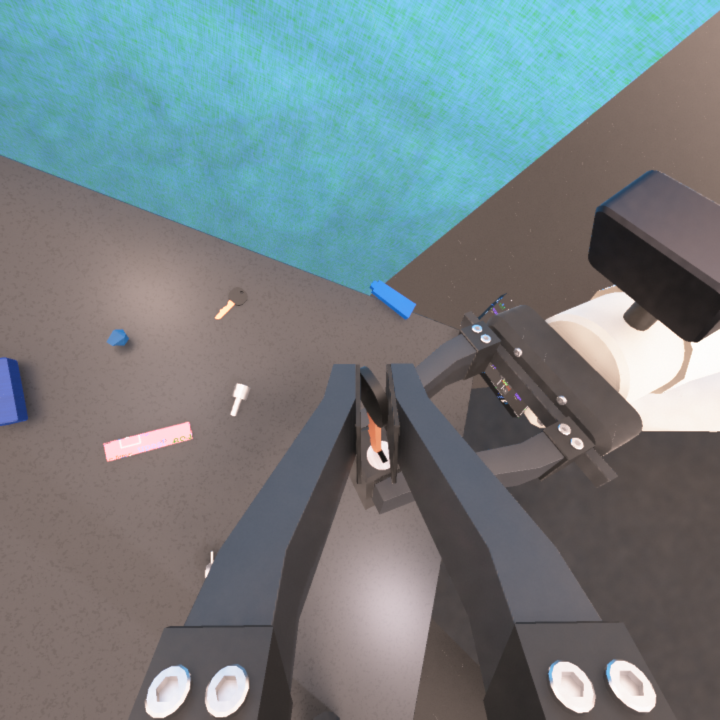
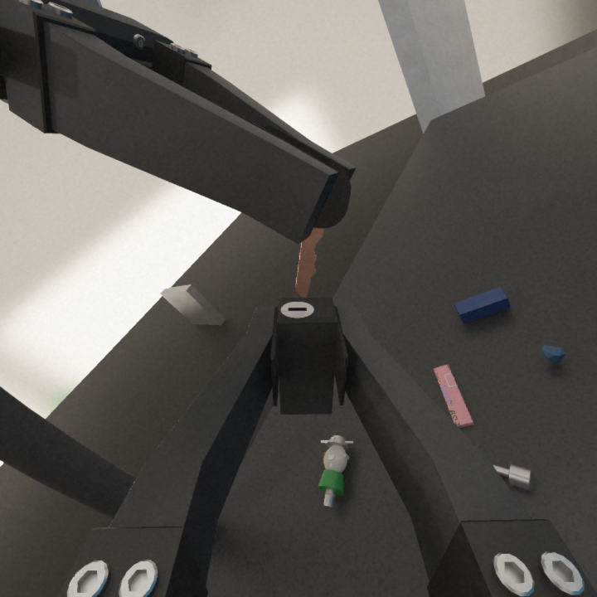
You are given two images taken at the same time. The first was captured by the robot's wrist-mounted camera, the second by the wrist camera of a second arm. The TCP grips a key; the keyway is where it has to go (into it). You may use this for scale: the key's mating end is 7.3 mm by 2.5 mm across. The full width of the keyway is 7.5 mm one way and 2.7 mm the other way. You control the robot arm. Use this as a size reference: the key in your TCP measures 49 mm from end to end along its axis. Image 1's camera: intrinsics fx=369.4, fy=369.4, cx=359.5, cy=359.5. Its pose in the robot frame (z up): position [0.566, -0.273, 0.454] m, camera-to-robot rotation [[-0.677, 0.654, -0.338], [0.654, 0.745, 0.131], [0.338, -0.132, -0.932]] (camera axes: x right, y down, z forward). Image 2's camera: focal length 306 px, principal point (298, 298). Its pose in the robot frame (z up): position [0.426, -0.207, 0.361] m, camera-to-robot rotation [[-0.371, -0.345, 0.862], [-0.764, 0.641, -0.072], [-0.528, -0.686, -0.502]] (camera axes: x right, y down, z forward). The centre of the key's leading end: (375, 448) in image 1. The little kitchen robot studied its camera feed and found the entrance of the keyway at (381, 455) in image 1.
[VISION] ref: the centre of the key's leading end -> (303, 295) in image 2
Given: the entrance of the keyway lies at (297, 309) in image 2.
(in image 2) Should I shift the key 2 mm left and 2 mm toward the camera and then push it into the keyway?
Not yet. Swing the key's tail end 7.3 deg left, pivoting on its tip. Then make that move, and guide it straight in.

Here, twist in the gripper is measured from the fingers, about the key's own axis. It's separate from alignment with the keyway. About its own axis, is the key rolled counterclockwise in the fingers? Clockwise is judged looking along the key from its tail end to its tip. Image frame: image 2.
yes
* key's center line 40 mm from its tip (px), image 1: (372, 395)
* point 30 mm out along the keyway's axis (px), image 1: (385, 427)
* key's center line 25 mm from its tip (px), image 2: (312, 235)
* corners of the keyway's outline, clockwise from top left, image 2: (288, 307), (306, 307), (306, 311), (287, 311)
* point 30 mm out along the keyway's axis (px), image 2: (297, 236)
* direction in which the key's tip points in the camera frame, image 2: [-0.13, 0.88, 0.46]
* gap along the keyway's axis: 5 mm
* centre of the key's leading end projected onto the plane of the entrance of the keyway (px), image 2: (303, 306)
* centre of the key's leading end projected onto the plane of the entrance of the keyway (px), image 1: (374, 452)

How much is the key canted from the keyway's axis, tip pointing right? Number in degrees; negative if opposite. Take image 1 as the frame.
3.9

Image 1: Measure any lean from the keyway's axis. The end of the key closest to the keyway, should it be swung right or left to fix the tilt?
It should be swung left.
